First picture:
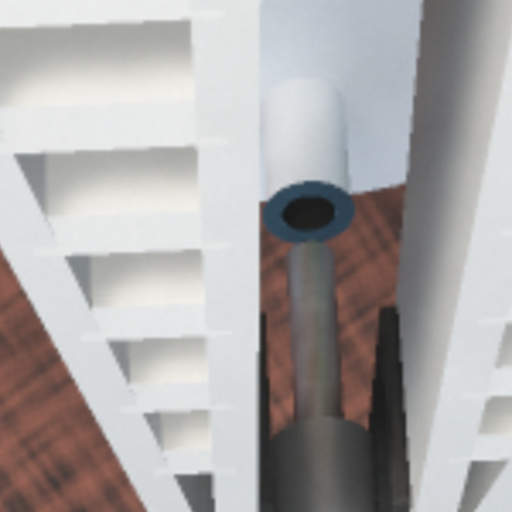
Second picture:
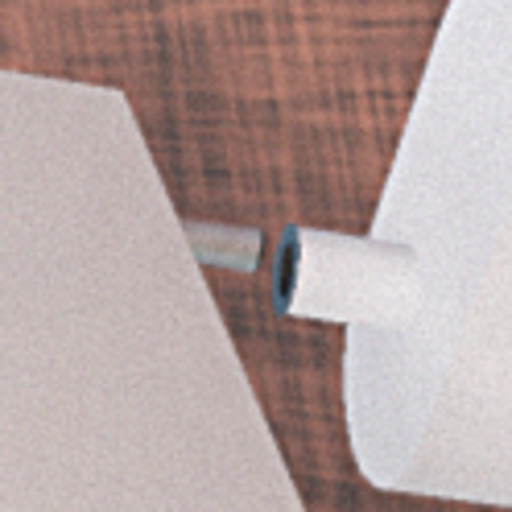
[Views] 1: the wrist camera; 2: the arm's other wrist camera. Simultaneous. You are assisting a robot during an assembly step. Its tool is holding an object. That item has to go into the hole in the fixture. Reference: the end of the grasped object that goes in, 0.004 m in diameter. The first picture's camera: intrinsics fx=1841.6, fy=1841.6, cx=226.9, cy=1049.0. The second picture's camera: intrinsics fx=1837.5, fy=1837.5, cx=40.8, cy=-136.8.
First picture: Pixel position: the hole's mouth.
(308, 213)
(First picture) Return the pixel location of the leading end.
(309, 250)
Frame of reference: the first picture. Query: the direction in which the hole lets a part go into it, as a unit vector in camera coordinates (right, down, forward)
[-0.04, -0.97, 0.24]
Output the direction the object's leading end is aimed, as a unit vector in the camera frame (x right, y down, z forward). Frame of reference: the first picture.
[-0.04, -0.97, 0.24]
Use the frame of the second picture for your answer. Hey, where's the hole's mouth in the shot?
(286, 269)
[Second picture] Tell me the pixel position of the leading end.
(260, 248)
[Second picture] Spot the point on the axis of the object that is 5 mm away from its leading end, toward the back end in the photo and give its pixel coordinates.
(201, 239)
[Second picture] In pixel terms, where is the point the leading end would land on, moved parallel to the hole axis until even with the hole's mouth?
(282, 252)
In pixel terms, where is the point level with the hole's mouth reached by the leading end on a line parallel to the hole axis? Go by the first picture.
(308, 231)
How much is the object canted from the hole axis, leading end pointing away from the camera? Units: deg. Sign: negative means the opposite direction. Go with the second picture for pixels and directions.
0
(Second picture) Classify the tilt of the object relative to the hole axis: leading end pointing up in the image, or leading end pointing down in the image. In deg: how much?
0°
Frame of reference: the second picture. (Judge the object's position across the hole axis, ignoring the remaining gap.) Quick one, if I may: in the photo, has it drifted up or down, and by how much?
Up, 1 mm
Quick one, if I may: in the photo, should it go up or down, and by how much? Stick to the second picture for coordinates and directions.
Down, 1 mm
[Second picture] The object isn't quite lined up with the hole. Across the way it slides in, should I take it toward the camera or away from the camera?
toward
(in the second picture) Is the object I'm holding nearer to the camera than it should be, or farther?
It's farther than it should be.
